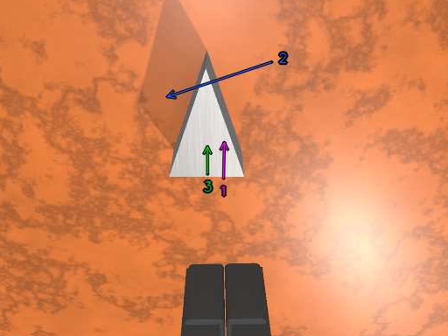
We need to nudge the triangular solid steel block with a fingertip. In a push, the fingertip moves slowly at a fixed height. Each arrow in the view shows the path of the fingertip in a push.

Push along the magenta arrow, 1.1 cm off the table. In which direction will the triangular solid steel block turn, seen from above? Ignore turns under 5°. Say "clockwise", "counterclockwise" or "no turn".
counterclockwise
